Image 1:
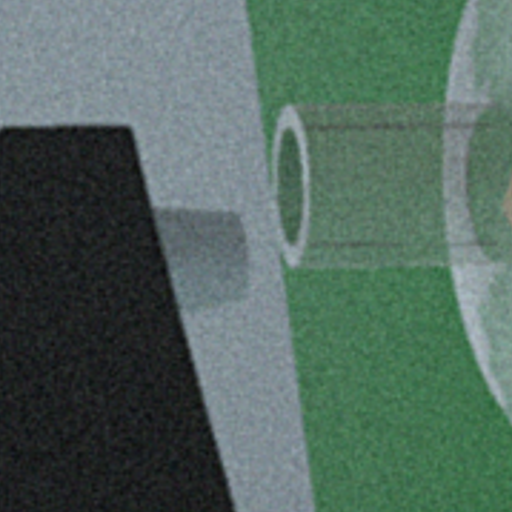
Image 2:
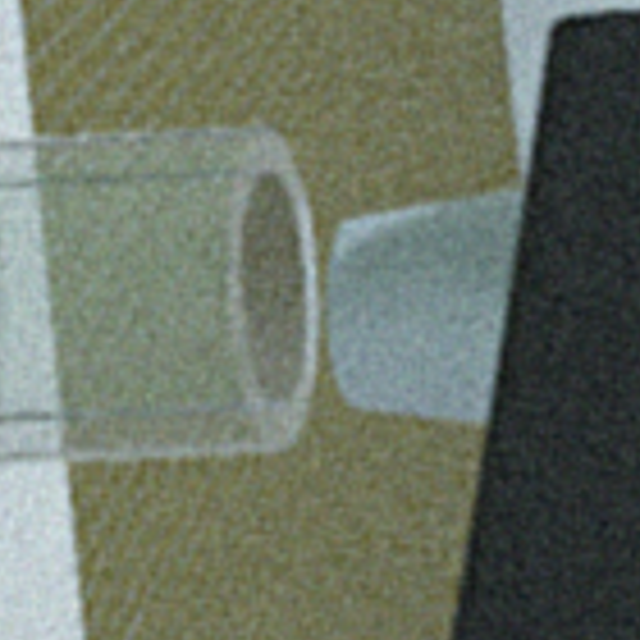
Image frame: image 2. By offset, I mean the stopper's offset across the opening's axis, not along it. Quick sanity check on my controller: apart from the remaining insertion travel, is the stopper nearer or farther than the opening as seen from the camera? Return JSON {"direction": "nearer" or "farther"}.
{"direction": "nearer"}
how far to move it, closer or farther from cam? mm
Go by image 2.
farther, 8.9 mm
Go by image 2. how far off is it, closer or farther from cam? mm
closer, 8.9 mm
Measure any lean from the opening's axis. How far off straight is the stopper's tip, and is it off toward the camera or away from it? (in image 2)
3°, away from the camera
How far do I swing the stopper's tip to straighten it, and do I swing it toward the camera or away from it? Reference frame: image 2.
3°, toward the camera
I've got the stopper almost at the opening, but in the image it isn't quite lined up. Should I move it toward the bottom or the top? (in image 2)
top
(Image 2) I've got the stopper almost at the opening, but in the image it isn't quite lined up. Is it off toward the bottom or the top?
bottom
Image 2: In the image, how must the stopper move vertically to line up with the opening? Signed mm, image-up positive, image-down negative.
+1.8 mm
